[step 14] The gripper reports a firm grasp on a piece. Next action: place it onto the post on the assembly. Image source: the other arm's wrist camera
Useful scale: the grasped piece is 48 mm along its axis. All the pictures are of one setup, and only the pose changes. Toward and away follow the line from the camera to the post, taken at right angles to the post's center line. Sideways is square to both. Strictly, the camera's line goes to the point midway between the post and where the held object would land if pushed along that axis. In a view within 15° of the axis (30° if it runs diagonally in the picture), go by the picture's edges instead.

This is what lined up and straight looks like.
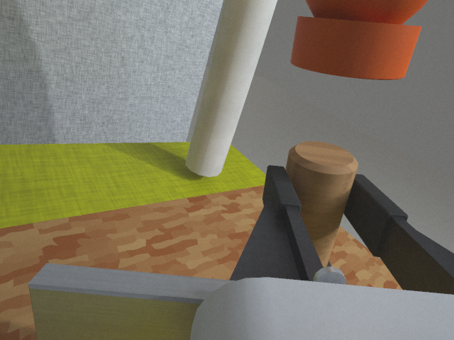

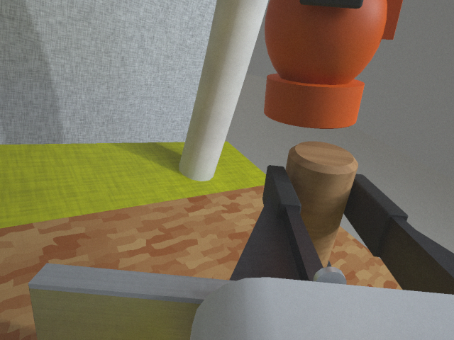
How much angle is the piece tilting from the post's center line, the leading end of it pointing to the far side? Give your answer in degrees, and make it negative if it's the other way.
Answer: -2

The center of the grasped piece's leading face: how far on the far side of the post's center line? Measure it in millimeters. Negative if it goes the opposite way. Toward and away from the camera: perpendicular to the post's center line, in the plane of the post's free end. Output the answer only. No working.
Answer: +9

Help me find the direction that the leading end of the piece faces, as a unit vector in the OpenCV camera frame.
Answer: [-0.04, 0.91, 0.41]

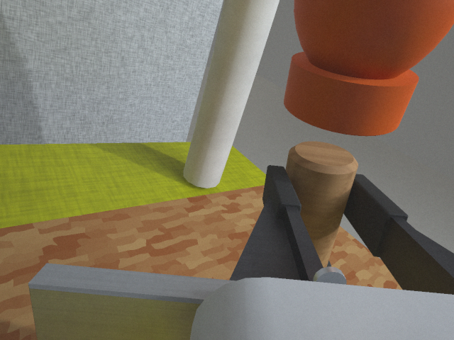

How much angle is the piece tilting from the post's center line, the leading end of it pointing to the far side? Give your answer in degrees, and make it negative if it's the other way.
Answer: +6

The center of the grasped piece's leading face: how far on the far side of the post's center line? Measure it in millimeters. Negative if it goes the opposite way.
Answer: -8

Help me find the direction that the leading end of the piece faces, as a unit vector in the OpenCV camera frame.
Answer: [-0.08, 0.83, 0.56]
